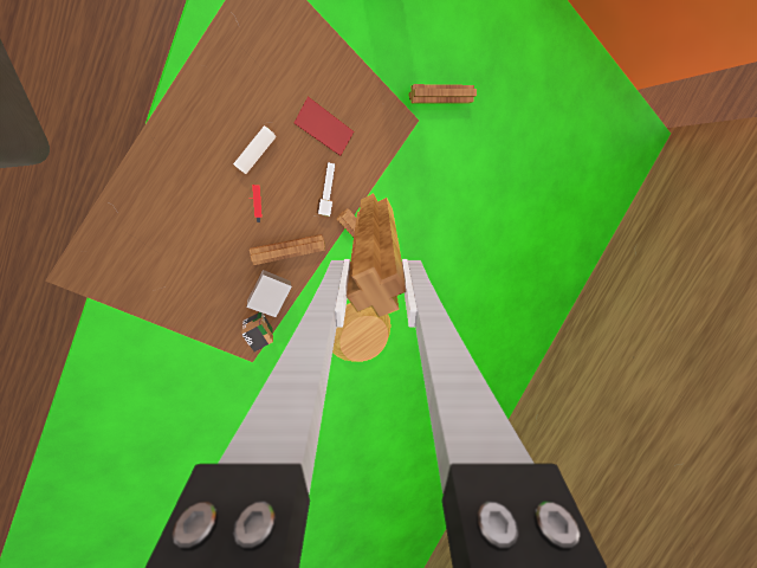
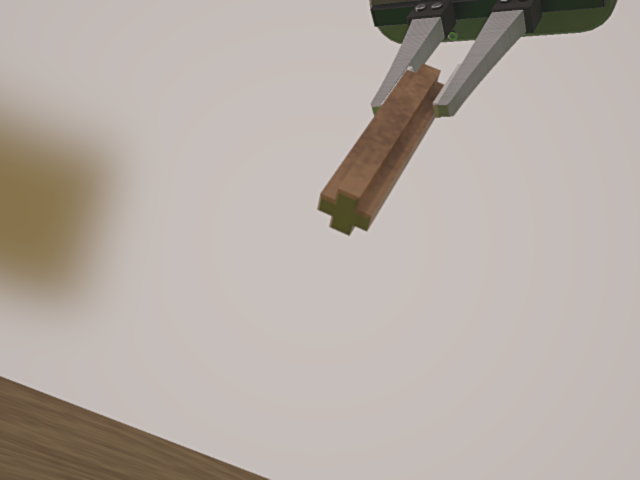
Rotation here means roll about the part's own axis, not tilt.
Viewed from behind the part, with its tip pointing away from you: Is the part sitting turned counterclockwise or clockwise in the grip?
counterclockwise
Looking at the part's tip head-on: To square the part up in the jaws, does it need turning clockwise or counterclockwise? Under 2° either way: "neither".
counterclockwise
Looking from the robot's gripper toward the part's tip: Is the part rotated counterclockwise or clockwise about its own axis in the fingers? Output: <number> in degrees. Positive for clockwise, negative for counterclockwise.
-27
